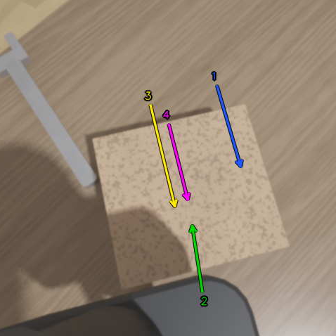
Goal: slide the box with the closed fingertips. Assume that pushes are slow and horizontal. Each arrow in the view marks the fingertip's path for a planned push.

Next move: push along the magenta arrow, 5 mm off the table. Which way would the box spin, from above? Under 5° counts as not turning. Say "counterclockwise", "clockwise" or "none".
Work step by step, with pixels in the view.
The push goes from (168, 124) to (187, 199).
In the view, it goes mostly down.
The center of mass is at (187, 199). Projected to the push's height, it's at (188, 205).
The push's line passes through the center of mass.
Pushing down, through the center of mass, slides it with almost no turn.
Answer: none
